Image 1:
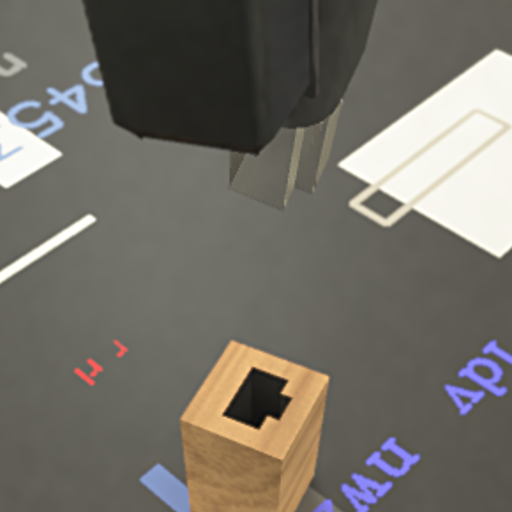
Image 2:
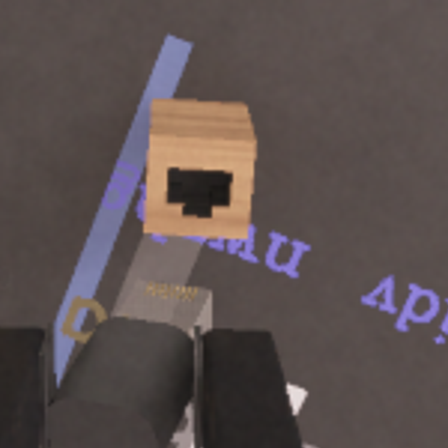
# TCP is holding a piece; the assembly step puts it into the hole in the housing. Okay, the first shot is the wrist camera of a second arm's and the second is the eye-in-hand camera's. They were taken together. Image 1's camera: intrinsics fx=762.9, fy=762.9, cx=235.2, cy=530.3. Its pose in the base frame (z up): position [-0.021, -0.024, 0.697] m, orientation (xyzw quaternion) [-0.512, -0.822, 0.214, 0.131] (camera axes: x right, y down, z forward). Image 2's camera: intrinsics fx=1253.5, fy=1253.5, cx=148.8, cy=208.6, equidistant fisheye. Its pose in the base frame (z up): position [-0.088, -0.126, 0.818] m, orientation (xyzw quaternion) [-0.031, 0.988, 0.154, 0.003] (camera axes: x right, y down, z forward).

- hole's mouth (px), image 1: [255, 397]
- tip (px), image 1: [275, 159]
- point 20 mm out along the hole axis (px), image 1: [258, 313]
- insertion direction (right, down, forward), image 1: [0.00, 0.49, 0.87]
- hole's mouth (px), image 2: [199, 187]
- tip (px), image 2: [175, 302]
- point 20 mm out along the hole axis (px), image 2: [202, 221]
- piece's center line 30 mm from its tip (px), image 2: [113, 416]
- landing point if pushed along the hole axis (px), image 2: [174, 204]
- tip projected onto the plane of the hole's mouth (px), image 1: [263, 423]

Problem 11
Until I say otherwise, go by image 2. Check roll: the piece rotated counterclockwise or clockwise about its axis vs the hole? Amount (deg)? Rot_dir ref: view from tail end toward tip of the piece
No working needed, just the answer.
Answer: counterclockwise, 3°

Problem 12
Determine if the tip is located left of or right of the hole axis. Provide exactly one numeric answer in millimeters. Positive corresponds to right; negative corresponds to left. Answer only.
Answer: -4.9

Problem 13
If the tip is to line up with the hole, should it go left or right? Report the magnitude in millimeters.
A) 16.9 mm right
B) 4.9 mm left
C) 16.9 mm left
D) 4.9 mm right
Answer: D

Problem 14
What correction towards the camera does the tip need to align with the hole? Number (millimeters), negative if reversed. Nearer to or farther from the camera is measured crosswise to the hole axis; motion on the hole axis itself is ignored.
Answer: +3.1

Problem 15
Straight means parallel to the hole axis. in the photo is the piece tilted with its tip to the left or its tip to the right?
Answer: right

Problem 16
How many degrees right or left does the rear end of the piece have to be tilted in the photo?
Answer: 17° right.

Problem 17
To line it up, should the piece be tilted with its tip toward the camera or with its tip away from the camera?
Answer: Tilt it 9° with its tip away from the camera.

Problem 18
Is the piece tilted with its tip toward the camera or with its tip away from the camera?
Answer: It's tilted 9° with its tip toward the camera.
